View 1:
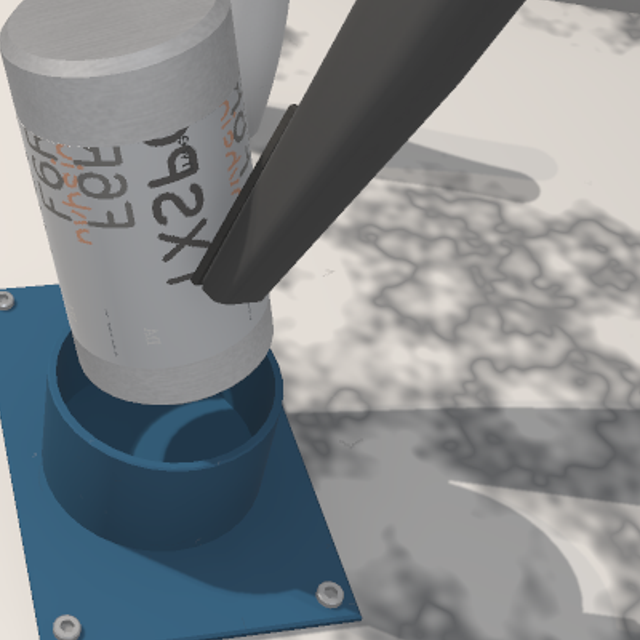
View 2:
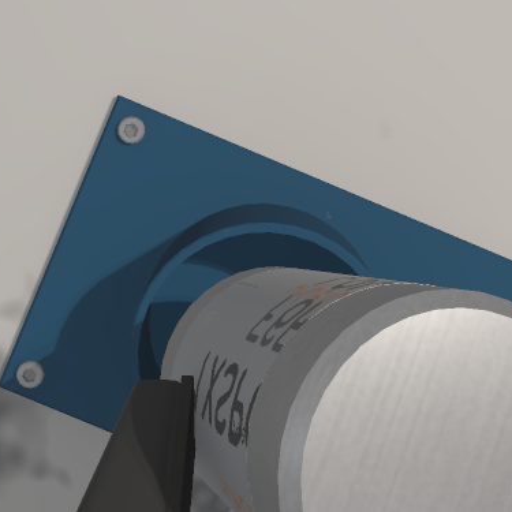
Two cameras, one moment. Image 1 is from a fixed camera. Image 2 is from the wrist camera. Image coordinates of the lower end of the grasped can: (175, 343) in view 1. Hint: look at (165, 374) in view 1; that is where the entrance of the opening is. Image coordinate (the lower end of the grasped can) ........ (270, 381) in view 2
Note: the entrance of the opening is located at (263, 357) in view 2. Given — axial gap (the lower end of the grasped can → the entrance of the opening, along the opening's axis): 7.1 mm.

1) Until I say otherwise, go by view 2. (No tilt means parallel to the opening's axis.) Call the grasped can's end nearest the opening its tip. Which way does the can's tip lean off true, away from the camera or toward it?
Away
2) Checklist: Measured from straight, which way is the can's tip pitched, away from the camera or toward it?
The tip is pitched 7° away from the camera.
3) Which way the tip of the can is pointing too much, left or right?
It points too much to the left.
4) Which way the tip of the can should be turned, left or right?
It should be turned to the right.
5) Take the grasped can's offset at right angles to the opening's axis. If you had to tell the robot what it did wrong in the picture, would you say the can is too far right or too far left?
I'd say it's too far right.
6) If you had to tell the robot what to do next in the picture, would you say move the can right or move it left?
I'd say move it left.
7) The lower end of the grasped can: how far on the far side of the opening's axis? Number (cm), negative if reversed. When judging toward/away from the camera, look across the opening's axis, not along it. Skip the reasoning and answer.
0.26
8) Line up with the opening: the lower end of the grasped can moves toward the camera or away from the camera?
toward
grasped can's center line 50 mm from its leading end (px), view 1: (136, 140)
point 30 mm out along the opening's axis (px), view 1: (182, 272)
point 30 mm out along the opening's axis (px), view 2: (267, 406)
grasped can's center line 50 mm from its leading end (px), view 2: (371, 431)
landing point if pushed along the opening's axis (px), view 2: (269, 370)
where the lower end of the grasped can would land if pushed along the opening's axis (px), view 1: (172, 366)
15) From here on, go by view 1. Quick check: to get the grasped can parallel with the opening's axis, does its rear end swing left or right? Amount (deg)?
right, 16 degrees
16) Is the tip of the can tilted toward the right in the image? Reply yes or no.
yes
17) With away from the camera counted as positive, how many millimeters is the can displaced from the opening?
2.5 mm
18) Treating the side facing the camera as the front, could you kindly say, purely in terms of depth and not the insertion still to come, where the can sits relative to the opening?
Behind it
